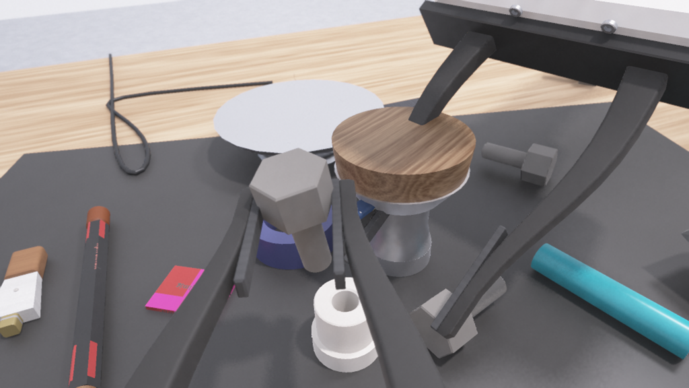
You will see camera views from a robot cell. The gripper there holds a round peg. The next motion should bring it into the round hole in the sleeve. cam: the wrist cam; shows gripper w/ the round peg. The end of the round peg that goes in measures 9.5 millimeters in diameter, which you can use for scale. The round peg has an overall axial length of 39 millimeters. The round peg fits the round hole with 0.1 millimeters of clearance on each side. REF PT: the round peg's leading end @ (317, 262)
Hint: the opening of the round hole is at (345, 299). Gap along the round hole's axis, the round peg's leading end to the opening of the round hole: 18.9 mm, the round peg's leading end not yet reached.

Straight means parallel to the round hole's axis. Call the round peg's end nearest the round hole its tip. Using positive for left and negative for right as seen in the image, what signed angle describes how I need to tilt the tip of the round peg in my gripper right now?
8°
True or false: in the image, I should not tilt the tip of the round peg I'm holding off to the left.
False
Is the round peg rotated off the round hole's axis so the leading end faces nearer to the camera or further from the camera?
Further
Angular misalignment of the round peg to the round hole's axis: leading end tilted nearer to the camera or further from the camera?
Further
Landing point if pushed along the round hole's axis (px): (321, 301)
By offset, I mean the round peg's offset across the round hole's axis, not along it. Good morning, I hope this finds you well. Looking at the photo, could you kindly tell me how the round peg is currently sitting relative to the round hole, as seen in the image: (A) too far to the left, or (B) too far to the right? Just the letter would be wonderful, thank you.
A
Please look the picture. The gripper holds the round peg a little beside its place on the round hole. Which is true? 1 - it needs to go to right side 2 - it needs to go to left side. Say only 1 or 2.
1
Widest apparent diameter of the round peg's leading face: 23 px
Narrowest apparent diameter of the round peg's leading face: 18 px
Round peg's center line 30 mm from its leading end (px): (295, 195)
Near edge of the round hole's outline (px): (346, 310)
